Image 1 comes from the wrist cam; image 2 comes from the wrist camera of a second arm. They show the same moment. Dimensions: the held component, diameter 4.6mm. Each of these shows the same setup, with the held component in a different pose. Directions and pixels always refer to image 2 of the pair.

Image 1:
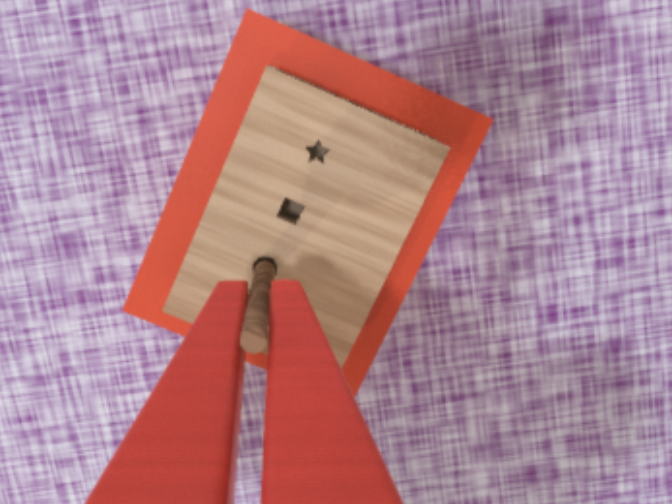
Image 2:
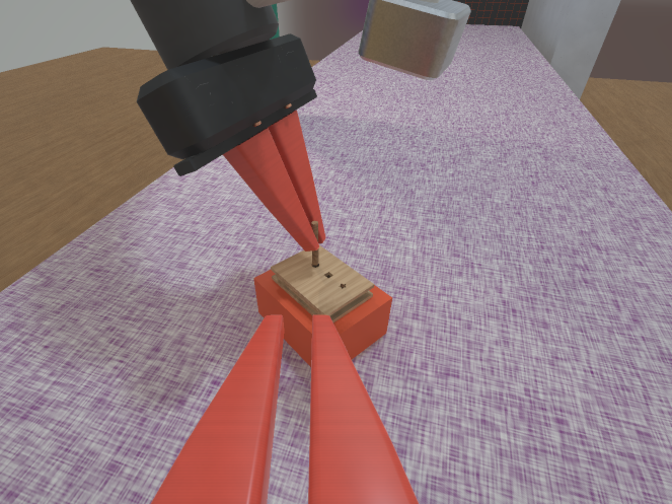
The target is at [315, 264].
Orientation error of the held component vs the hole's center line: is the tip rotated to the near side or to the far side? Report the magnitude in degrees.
0.0°

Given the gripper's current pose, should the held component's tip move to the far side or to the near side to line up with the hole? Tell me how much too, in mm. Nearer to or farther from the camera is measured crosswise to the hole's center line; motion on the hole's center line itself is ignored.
0 mm

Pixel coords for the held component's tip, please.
[315, 263]

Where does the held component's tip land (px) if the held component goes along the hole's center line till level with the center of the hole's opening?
[315, 264]

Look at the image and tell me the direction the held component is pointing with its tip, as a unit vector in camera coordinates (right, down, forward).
[0.00, 0.79, 0.62]

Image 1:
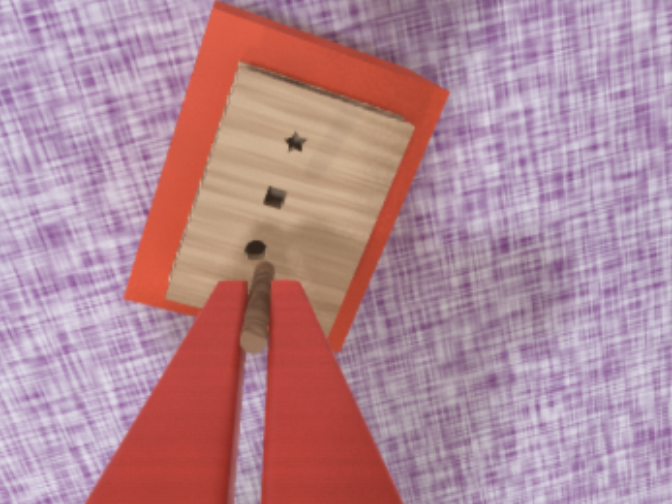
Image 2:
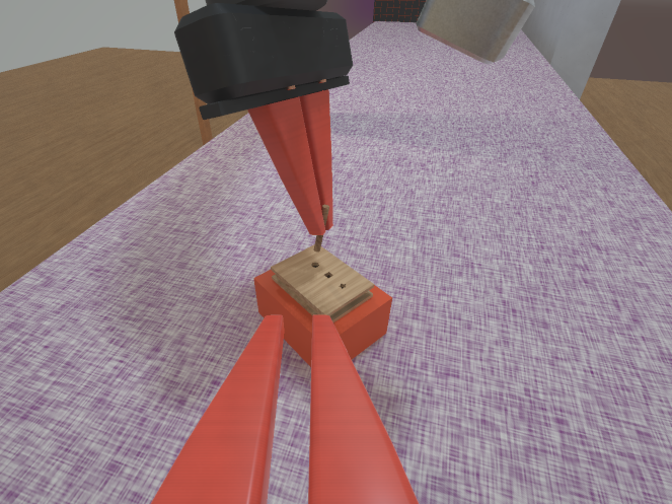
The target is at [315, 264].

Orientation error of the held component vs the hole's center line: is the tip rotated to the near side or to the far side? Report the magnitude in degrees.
near side, 2.0°

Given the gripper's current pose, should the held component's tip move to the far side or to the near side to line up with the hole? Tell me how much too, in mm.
far side, 2 mm

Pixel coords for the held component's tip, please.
[317, 250]

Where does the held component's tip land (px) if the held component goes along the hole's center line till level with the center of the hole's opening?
[317, 266]

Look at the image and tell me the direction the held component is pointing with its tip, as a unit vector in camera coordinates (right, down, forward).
[-0.17, 0.80, 0.58]

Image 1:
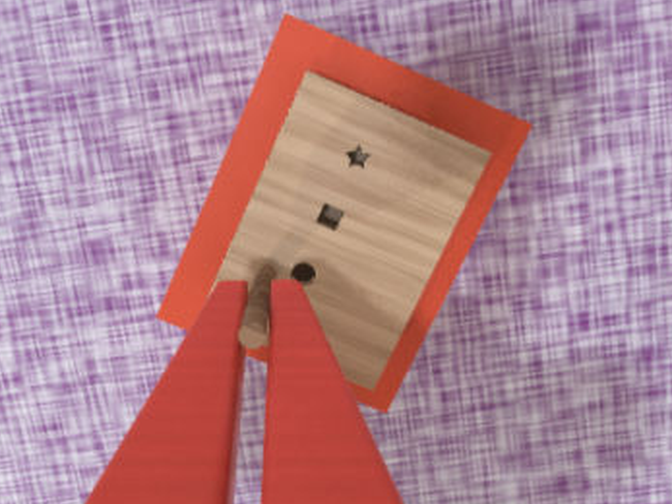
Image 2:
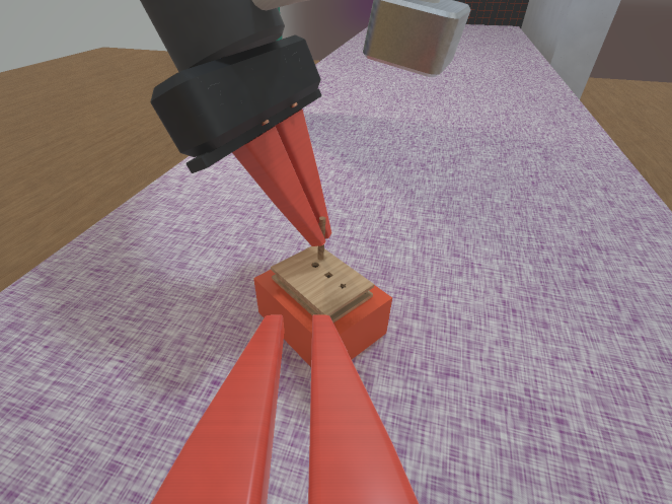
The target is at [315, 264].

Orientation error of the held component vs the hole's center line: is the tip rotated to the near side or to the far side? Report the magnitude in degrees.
0.0°

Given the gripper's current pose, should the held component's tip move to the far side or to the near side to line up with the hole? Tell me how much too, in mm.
near side, 7 mm

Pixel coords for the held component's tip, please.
[320, 258]

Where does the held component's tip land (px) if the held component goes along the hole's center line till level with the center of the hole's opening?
[320, 258]

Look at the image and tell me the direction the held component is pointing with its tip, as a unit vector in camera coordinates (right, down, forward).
[-0.03, 0.79, 0.62]

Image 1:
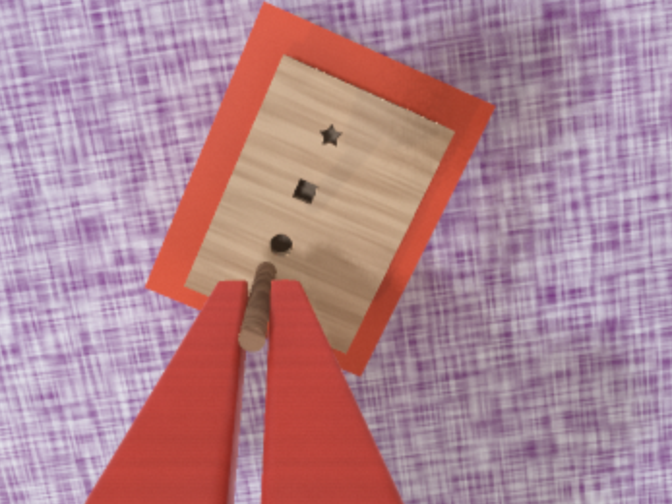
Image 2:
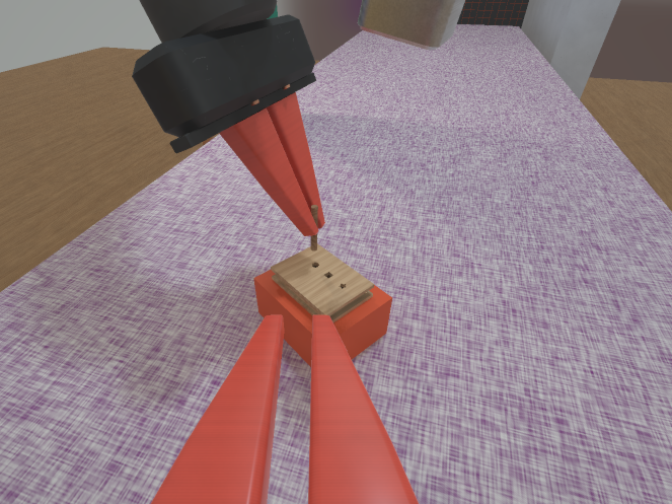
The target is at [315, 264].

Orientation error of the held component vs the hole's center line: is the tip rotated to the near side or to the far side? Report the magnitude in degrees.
near side, 0.5°

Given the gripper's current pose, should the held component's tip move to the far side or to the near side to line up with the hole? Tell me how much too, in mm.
near side, 4 mm

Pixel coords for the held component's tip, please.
[314, 249]

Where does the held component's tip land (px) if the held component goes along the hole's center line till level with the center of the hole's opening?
[314, 261]

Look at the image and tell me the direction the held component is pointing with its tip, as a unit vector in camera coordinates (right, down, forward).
[-0.02, 0.79, 0.61]

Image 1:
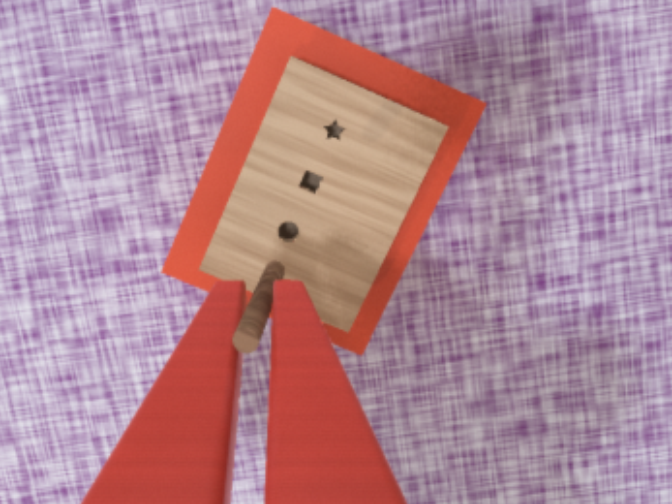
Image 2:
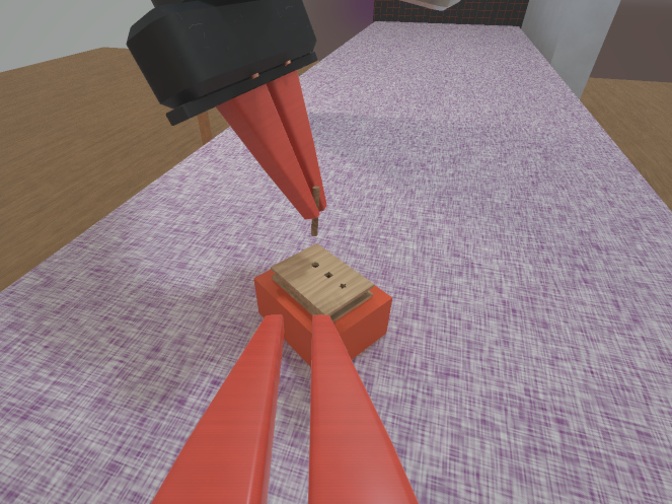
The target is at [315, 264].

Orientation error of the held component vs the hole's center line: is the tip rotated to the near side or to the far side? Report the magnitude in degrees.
near side, 5.3°

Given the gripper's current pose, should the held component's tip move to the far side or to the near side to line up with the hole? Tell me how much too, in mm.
near side, 3 mm

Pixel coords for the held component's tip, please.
[314, 234]

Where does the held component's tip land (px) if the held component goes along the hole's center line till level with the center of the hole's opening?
[314, 262]

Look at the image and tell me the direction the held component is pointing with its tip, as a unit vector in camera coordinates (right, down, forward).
[-0.04, 0.84, 0.54]

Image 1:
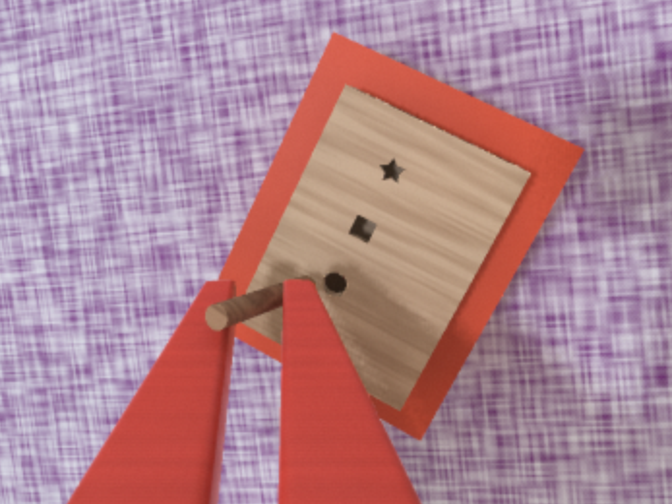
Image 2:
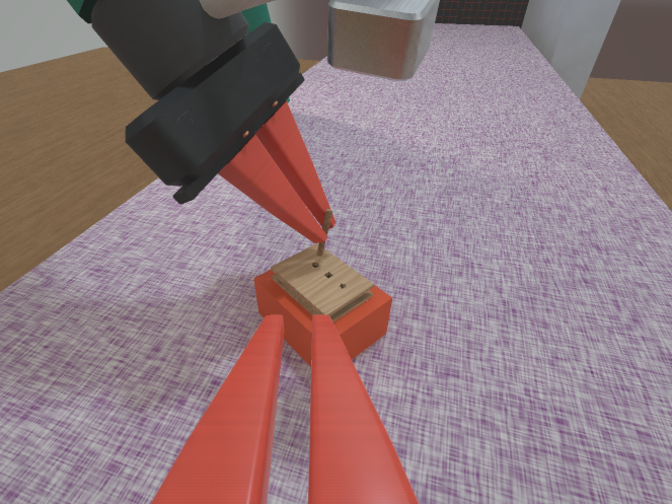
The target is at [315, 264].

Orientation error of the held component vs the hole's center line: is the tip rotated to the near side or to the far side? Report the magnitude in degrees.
near side, 11.9°

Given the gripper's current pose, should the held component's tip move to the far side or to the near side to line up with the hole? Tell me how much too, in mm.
near side, 5 mm

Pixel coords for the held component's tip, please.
[319, 255]

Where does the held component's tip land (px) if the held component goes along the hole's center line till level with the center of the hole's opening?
[319, 260]

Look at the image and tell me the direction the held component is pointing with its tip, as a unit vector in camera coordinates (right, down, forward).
[-0.19, 0.88, 0.43]
